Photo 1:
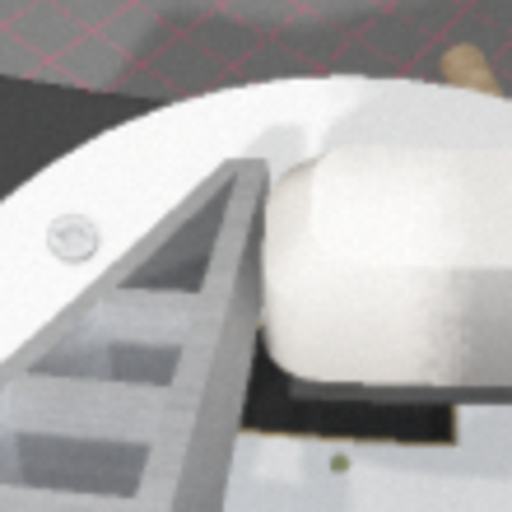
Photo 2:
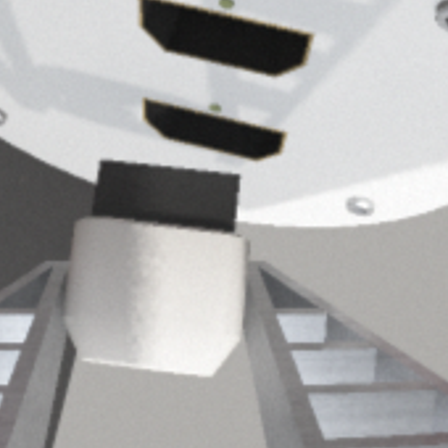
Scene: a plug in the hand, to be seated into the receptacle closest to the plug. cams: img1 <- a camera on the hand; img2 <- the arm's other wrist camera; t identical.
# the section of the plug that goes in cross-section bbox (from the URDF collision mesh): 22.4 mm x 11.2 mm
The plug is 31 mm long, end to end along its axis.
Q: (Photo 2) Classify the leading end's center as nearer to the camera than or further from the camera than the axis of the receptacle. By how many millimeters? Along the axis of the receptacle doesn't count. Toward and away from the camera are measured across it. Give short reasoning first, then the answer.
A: Photo 2: leading end at (170, 175), receptacle at (212, 132)
Photo 1: leading end at (408, 352), receptacle at (341, 383)
Let g be the gap along the axis, d the offset away from photo 2's camera, and s the offset to the right in photo 2
s ≈ -4.7 mm
In photo 2 it looks 8.6 mm out along the axis: 0.89 g + 0.46 d + 0.01 s = 8.6
In photo 1 it looks 6.7 mm out along the axis: 0.28 g + 0.79 d - 0.54 s = 6.7
Solving: g = 8.6 mm, d = 2.2 mm
So: Further, 2.2 mm
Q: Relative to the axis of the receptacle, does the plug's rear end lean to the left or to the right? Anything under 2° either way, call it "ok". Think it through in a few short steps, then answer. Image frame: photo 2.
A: Leading end at (170, 175)
30 mm back along its center line: (147, 358)
If it were straight, that would be at (118, 348)
The difference has a component of 30.9 px to the right
At about 6.49 px/mm, that's 30.9 / 6.49 = 4.8 mm
Its rear end leans asin(4.8 / 30) = 9° that way, so its leading end points to the left
So: Right
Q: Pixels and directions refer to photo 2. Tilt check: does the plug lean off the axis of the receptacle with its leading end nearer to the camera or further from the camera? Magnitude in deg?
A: Nearer, 9°
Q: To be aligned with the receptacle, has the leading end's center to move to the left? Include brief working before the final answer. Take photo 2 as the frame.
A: Leading end at (170, 175), receptacle at (212, 132)
Gap along the axis ≈ 8.6 mm
Pushed straight in, it lands at (183, 130)
Its miss has a component of 28.5 px to the left
Scale that way ≈ 6.01 px/mm
Offset = 28.5 / 6.01 = 4.7 mm
So: No
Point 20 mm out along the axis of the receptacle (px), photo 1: (383, 339)
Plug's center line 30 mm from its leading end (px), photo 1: (438, 213)
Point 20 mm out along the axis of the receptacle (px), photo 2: (181, 242)
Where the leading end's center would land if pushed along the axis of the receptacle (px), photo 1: (389, 370)
